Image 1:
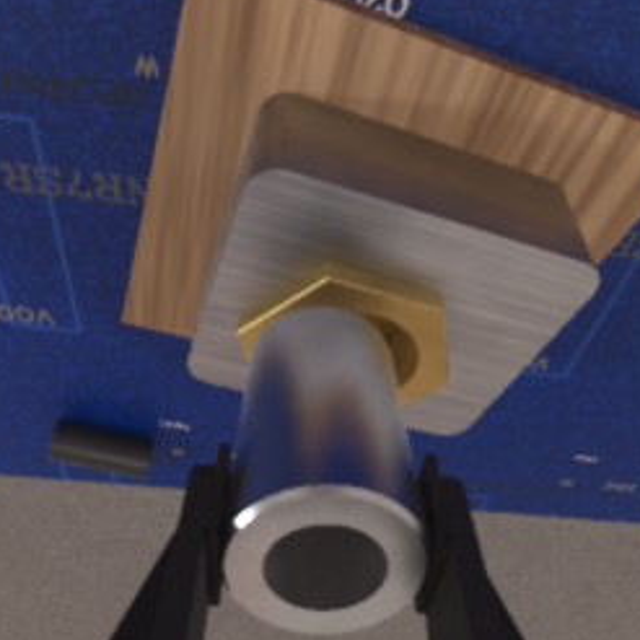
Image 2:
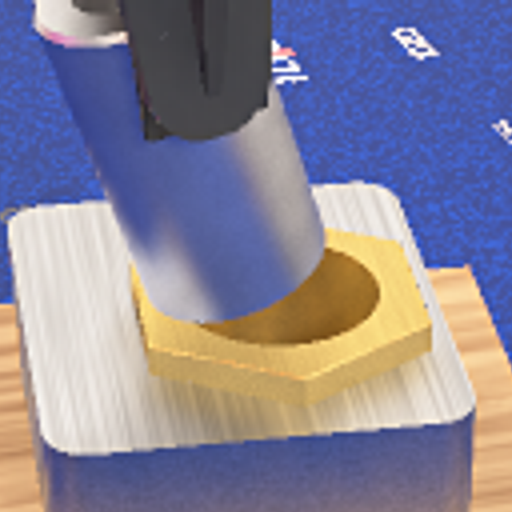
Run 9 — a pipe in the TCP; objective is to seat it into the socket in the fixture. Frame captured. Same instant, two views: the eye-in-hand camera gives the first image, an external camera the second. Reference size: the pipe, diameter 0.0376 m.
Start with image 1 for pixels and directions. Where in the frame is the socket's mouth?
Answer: (347, 360)

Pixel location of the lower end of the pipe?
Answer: (320, 369)

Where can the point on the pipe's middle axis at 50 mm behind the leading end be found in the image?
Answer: (324, 516)

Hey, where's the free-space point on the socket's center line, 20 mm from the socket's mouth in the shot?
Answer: (347, 417)

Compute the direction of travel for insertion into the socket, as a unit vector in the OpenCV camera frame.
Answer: [0.02, -0.71, 0.70]

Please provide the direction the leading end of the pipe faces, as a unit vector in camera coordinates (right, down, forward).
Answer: [-0.02, -0.47, 0.88]

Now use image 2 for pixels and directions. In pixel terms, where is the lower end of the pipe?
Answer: (234, 259)

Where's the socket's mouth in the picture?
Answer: (278, 291)

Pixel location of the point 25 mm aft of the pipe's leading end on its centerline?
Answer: (194, 153)

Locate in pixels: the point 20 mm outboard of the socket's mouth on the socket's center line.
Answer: (277, 201)

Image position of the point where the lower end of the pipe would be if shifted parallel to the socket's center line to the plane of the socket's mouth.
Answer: (236, 325)

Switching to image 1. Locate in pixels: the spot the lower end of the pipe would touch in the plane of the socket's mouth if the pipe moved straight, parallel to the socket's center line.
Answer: (322, 328)

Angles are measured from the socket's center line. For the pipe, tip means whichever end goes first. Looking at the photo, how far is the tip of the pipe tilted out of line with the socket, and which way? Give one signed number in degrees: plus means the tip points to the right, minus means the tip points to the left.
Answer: -2.2°

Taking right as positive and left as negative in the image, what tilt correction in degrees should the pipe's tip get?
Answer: 2.2°

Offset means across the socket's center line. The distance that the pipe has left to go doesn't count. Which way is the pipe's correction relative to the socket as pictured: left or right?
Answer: Right

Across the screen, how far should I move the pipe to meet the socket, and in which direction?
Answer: 7 mm to the right

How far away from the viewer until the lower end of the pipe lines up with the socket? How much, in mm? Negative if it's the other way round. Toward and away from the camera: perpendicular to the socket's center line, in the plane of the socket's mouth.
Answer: 14

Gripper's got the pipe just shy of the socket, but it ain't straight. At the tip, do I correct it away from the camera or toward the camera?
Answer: Toward

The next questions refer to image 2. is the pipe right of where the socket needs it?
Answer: no

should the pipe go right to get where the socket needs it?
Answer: yes
